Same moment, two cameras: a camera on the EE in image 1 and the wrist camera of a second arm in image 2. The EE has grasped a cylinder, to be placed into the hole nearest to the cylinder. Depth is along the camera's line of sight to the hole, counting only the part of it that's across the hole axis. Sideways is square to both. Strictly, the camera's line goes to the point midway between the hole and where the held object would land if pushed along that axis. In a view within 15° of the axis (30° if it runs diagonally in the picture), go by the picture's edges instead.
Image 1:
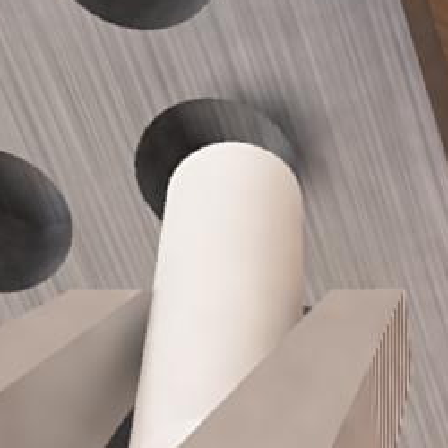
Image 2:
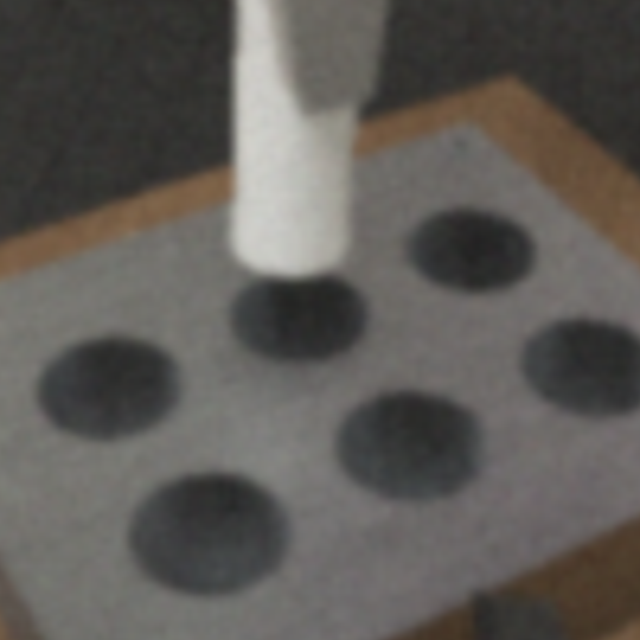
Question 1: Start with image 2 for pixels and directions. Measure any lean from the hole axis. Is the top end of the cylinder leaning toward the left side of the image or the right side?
Right side
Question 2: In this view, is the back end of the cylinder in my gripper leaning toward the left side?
No
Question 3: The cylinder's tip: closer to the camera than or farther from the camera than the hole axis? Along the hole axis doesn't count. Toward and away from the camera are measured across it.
Farther
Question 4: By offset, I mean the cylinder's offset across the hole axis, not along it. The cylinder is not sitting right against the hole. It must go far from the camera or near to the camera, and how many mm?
Near to the camera, by 3 mm.
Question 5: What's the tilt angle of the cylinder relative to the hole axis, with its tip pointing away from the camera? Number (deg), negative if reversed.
-8
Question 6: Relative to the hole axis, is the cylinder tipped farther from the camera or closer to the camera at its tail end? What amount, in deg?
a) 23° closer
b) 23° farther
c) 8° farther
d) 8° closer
c
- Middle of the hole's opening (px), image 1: (217, 173)
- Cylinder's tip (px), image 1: (235, 200)
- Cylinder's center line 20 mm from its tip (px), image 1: (228, 298)
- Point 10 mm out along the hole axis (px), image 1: (199, 209)
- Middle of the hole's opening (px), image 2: (299, 314)
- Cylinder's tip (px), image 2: (290, 245)
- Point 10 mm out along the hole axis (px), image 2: (299, 248)
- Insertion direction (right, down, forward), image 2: [-0.06, 0.75, 0.66]
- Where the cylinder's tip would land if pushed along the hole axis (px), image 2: (291, 297)
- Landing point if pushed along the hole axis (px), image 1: (248, 172)
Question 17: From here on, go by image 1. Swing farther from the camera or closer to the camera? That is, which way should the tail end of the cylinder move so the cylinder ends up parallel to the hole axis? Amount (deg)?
1° closer
